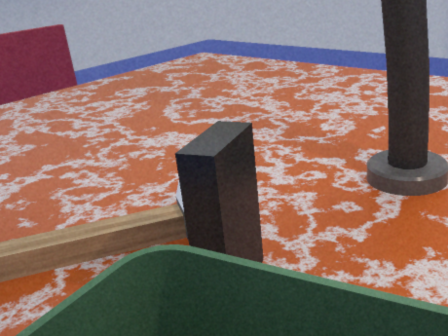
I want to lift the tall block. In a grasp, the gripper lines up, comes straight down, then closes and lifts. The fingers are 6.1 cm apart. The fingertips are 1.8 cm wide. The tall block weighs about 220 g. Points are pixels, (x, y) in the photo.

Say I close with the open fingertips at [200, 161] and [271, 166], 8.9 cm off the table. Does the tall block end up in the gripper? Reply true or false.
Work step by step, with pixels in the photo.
Way in: clear.
The fingers overlap it by 3.4 cm from their tips.
Width at the pads: 2.7 cm
Once gripped, the pads press on it head-on.
Weight: about 220 g
Center of mass: [225, 213], 3.2 cm horizontally from the middle of where it's gripped
The pads can hold that.
Answer: true
